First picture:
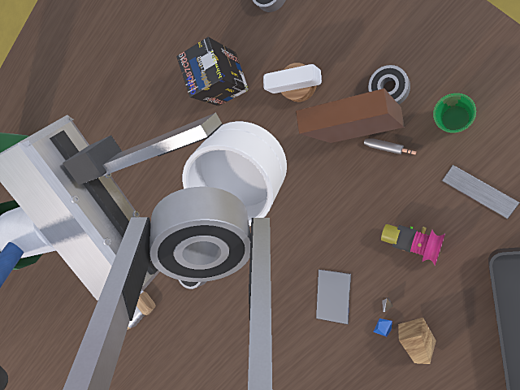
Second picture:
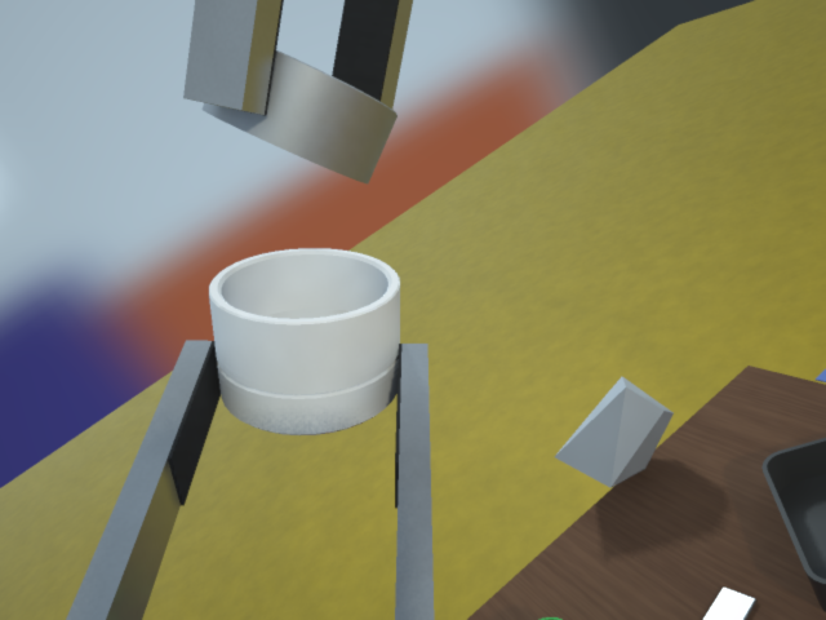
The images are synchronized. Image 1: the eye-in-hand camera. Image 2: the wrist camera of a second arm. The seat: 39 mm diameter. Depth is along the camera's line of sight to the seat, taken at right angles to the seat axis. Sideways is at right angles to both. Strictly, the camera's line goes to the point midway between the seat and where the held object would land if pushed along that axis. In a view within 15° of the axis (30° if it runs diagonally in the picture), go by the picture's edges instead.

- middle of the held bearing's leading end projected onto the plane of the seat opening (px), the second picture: (295,277)
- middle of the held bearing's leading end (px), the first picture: (200,220)
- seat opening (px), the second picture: (306,280)
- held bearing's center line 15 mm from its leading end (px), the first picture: (201,250)
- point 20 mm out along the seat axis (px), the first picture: (210,212)
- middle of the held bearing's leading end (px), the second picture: (287,147)
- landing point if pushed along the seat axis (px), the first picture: (226,183)
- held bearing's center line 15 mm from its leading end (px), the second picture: (314,82)
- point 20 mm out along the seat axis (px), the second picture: (301,198)

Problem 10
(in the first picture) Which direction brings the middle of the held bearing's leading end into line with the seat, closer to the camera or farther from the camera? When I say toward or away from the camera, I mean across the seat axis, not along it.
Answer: farther

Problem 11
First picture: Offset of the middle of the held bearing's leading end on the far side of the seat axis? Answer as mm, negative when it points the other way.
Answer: -2.8
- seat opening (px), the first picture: (226,189)

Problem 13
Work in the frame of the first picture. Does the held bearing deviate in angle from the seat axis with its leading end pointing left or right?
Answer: left

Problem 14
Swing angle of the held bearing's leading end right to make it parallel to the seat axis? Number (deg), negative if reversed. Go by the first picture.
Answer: 27
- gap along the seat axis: 31.0 mm
